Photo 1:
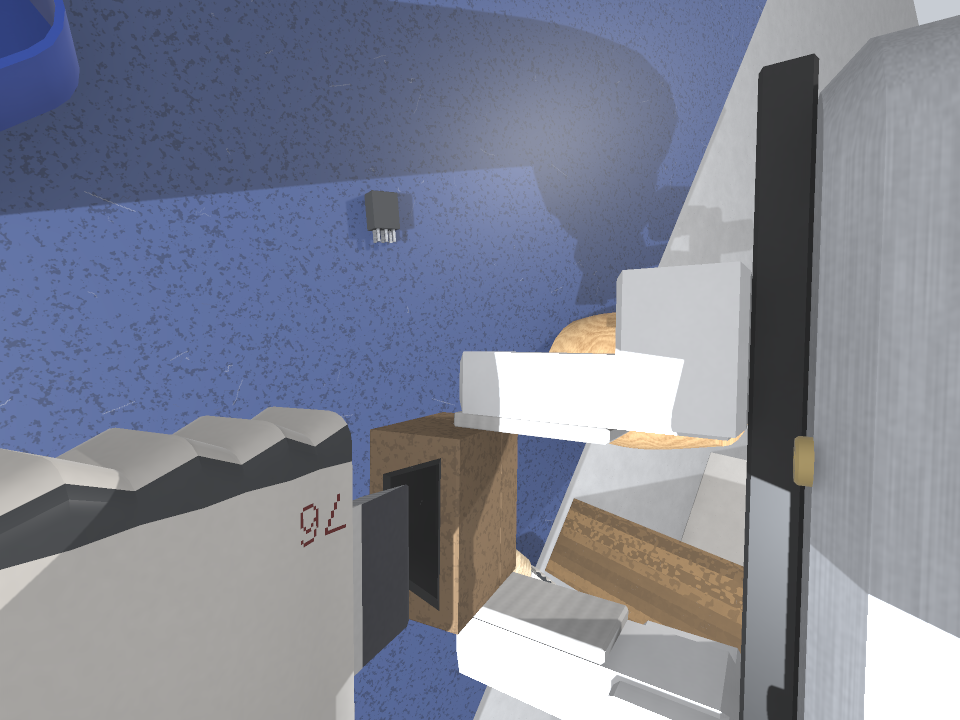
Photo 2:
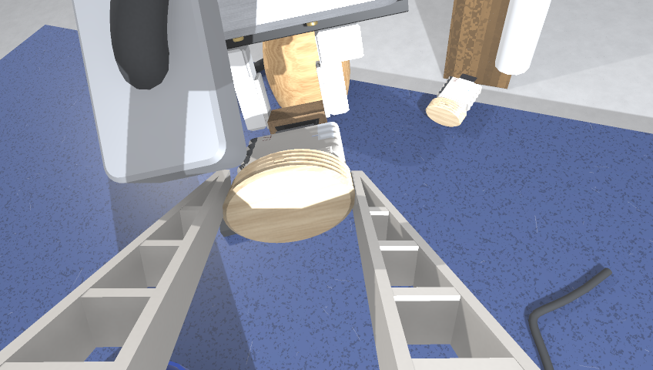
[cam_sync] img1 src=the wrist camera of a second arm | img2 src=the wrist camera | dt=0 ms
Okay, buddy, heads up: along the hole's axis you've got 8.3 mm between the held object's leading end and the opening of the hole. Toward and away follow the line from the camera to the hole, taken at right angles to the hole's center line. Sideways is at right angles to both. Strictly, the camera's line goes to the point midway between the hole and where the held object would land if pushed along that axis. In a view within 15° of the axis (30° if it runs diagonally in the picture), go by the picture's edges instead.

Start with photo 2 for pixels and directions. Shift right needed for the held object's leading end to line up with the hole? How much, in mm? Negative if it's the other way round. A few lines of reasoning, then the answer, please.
Leading end at [296, 134], hole at [299, 132]
Gap along the axis ≈ 8.3 mm
Pushed straight in, it lands at [297, 129]
Its miss has a component of 2.1 px left
Scale that way ≈ 1.98 px/mm
Offset = 2.1 / 1.98 = 1.1 mm
=> 1.1

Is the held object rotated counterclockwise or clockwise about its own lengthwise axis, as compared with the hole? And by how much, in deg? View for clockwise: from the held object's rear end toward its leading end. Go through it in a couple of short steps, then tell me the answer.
Across its leading end, its midline runs from [279, 138] to [314, 130]
Matched to the hole, that would run from [279, 137] to [314, 131]
So it's rolled about 1° counterclockwise
=> Counterclockwise, 1°

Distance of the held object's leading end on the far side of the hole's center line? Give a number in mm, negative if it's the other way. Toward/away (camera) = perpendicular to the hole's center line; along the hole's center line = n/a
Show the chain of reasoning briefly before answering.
Photo 2: leading end at [296, 134], hole at [299, 132]
Photo 1: leading end at [386, 548], hole at [410, 528]
Let g be the gap along the axis, d the offset away from photo 2's camera, and s the offset to the right in photo 2
s ≈ -1.0 mm
In photo 2 it looks 1.1 mm out along the axis: 0.31 g + 0.95 d + 0.01 s = 1.1
In photo 1 it looks 3.9 mm out along the axis: 0.64 g + 0.46 d + 0.62 s = 3.9
Solving: g = 8.1 mm, d = -1.5 mm
=> -1.5
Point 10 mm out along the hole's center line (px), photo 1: [368, 554]
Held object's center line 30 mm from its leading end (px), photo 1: [151, 694]
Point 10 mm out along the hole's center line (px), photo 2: [298, 138]
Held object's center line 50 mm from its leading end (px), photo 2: [292, 176]
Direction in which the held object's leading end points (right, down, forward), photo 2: [-0.03, -0.43, 0.90]
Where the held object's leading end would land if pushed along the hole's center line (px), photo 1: [420, 527]
